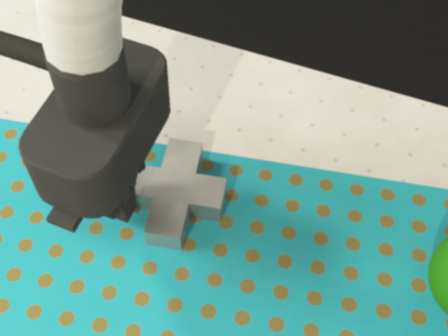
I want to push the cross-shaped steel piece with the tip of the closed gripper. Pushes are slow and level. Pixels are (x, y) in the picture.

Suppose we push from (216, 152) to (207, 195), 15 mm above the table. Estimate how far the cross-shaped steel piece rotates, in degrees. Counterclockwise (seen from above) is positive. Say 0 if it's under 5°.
-23
